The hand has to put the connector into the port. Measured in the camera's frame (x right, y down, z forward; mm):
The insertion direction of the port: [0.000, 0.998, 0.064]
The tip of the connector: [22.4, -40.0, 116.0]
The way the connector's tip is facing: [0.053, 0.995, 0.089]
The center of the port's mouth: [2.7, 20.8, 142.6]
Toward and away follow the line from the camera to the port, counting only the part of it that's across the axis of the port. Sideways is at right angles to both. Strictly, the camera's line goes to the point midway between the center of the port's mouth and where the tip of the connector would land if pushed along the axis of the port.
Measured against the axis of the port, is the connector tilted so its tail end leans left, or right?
Left

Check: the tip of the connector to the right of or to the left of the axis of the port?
Right

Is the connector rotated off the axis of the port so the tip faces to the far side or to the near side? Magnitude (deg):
Far side, 2 degrees

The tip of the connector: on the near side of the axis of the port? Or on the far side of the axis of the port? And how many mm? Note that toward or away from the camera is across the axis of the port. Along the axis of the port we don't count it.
Near side, 20.6 mm
